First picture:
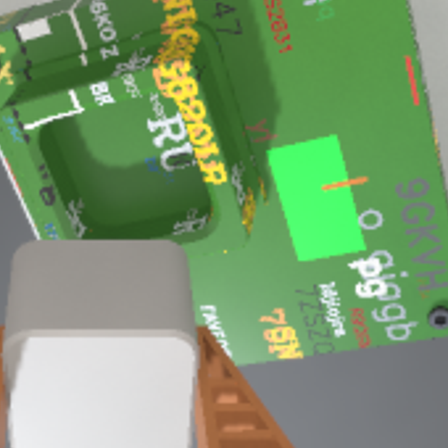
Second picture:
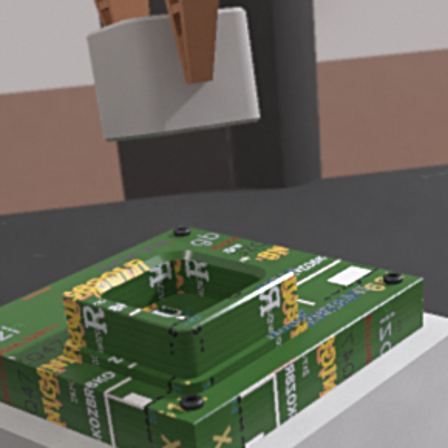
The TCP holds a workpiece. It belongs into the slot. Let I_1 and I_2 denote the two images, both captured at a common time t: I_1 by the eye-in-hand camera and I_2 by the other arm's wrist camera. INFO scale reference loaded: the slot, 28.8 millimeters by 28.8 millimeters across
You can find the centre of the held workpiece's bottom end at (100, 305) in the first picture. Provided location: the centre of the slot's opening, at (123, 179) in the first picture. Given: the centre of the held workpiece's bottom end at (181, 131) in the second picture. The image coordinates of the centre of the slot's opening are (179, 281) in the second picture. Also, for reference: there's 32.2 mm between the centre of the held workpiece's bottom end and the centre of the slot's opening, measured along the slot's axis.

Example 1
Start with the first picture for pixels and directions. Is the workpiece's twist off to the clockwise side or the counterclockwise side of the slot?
clockwise
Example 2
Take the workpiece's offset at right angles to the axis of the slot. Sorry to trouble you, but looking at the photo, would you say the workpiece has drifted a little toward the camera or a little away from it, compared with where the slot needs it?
away
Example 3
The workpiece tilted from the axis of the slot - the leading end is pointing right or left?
left
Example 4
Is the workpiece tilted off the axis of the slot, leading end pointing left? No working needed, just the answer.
yes
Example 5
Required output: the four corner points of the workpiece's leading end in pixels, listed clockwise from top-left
(15, 241), (184, 240), (176, 364), (24, 365)
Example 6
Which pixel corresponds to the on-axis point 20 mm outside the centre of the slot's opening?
(98, 234)
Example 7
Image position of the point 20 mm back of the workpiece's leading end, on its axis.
(100, 391)
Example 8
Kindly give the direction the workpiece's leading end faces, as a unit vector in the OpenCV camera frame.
[0.00, -0.64, 0.77]
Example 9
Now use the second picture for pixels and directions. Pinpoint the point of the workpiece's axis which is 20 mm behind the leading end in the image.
(166, 35)
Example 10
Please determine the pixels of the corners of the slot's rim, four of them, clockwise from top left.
(89, 290), (176, 250), (268, 271), (183, 317)
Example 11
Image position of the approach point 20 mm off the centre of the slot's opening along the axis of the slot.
(169, 195)
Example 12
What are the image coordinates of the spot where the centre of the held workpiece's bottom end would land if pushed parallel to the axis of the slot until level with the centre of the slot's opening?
(196, 270)
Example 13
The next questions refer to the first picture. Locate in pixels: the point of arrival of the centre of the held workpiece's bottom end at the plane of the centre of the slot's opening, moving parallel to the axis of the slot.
(139, 209)
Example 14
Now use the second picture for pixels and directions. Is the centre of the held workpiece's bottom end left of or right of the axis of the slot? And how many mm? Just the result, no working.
right, 4.1 mm
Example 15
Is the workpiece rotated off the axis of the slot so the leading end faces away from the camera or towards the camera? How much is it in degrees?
towards, 14 deg
